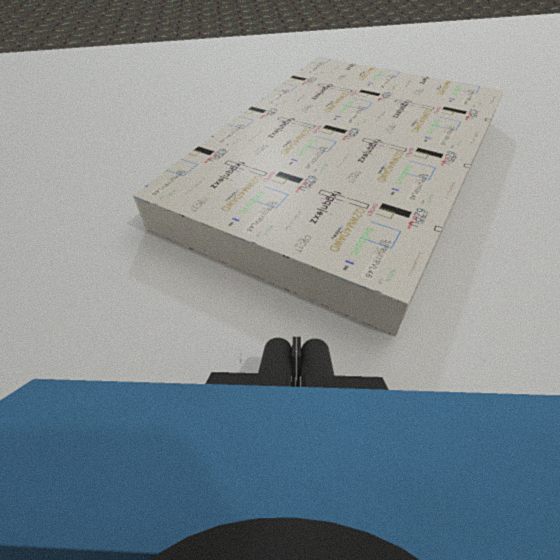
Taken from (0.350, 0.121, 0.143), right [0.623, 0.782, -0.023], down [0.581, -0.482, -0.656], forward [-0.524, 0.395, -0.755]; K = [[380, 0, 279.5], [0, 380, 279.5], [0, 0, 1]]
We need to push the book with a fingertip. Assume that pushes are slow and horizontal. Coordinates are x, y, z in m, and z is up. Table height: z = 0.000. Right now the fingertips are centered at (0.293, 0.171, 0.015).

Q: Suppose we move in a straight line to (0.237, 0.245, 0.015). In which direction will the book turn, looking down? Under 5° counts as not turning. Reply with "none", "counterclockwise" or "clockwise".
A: none

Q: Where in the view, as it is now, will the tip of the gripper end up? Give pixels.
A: (334, 203)

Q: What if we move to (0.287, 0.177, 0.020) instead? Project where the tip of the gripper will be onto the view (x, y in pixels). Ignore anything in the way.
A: (299, 323)

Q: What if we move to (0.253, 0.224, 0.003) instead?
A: (325, 252)
